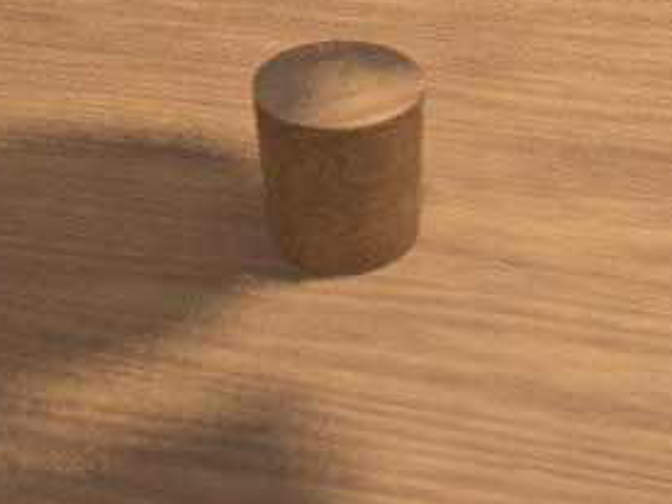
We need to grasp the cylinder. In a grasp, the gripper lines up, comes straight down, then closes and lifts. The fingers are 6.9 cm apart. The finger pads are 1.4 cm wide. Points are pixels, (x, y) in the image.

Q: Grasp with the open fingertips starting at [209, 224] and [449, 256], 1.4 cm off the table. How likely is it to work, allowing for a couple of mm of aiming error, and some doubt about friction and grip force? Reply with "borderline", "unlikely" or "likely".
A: borderline
